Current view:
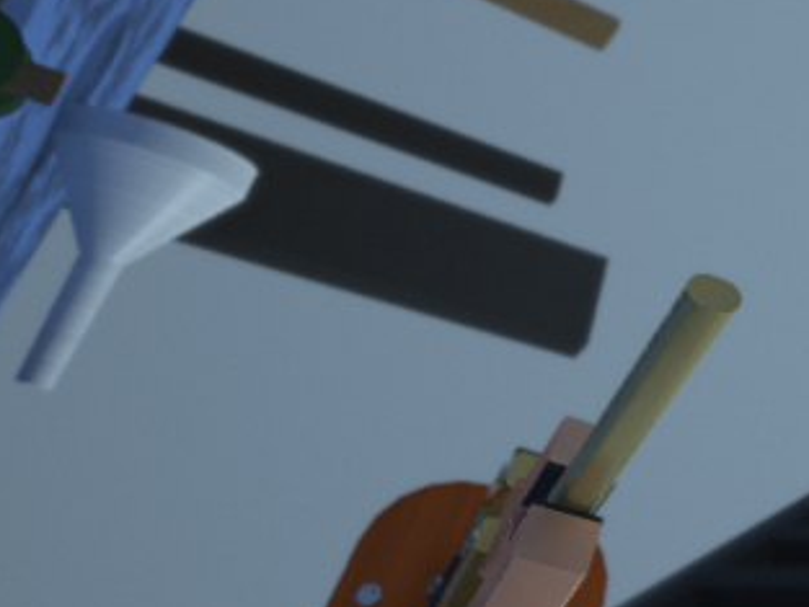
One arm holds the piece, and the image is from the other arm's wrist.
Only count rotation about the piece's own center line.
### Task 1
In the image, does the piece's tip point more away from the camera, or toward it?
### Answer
toward
